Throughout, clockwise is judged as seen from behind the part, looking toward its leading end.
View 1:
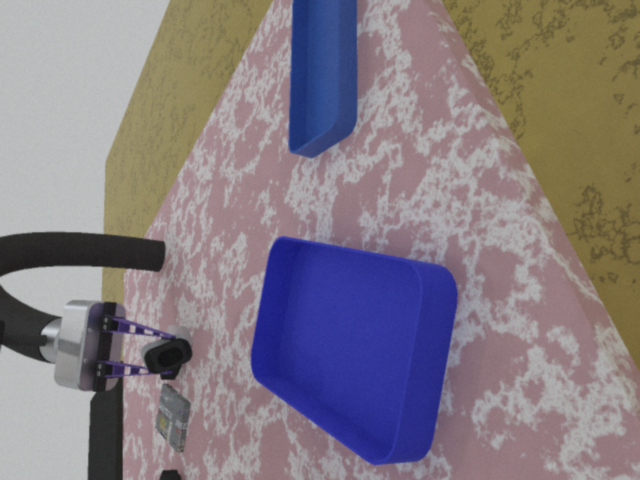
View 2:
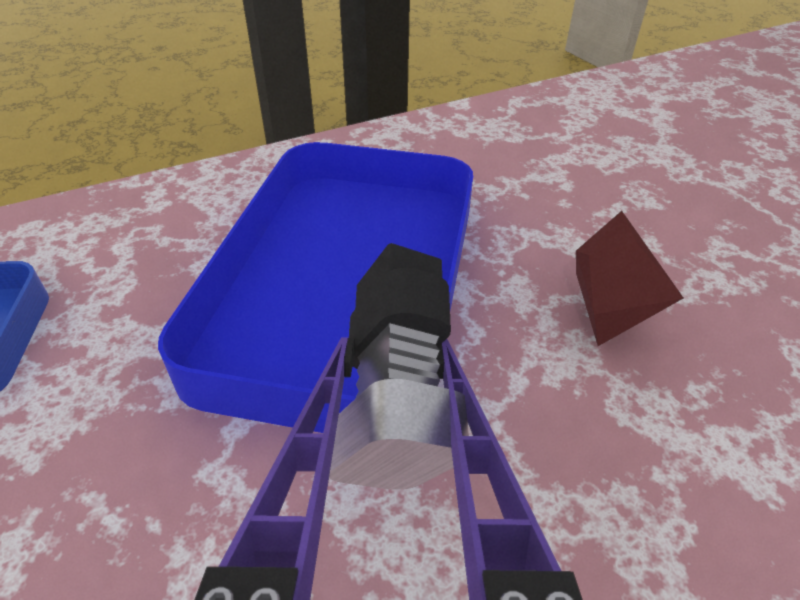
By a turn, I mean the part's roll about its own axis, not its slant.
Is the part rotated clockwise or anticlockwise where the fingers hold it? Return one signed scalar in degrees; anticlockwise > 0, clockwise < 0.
-26
